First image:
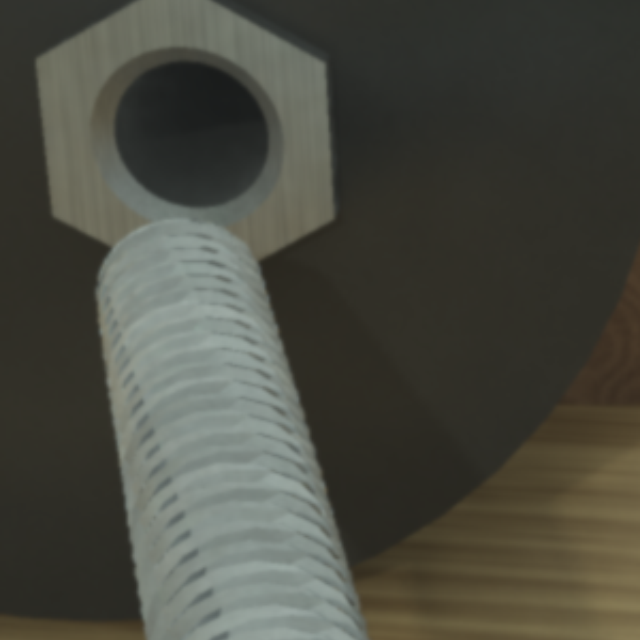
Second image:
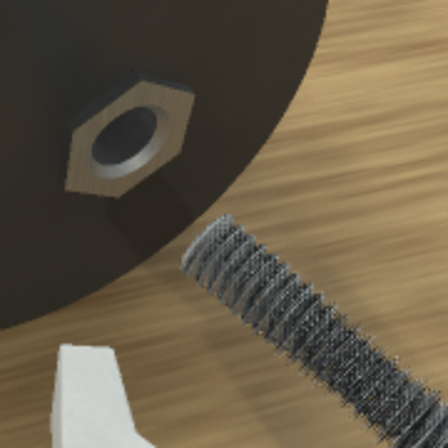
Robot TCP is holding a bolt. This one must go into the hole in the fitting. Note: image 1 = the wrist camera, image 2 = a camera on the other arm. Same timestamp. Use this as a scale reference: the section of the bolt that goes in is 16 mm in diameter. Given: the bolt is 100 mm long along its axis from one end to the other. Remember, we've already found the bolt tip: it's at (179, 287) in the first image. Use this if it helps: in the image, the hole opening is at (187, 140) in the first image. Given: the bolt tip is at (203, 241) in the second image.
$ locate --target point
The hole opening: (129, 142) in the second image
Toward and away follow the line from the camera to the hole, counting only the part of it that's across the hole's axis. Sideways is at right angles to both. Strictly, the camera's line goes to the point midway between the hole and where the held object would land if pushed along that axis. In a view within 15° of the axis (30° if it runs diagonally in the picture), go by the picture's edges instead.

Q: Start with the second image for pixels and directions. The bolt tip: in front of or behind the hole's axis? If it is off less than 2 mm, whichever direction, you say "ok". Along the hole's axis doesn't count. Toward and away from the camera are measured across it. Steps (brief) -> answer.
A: The second image: tip at (203, 241), hole at (129, 142)
The first image: tip at (179, 287), hole at (187, 140)
Let g be the gap along the axis, d the offset away from the second image's camera, and s the offset to the right in the second image
s ≈ -1.2 mm
In the second image it looks 25.7 mm out along the axis: 0.82 g + 0.57 d = 25.7
In the first image it looks 8.2 mm across the axis (right is positive): 0.97 d + 0.26 s = 8.2
Solving: g = 25.2 mm, d = 8.8 mm
Answer: Behind
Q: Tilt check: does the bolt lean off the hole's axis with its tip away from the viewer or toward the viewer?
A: Toward
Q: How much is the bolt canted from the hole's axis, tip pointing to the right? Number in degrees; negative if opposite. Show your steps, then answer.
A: Tip at (203, 241)
50 mm back along its center line: (404, 413)
If it were straight, that would be at (363, 437)
The difference has a component of 48.1 px to the right
At about 5.57 px/mm, that's 48.1 / 5.57 = 8.6 mm
Its tail end leans asin(8.6 / 50) = 10° that way, so its tip points to the left
Answer: -10
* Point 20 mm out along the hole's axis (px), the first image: (142, 195)
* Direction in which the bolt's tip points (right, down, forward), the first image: [-0.35, -0.46, 0.81]
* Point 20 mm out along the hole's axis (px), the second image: (180, 204)
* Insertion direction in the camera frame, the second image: [-0.43, -0.67, 0.60]
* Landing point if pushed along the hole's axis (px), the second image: (139, 163)
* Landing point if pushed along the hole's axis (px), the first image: (231, 210)
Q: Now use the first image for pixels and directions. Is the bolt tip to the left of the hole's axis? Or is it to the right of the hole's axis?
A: Right
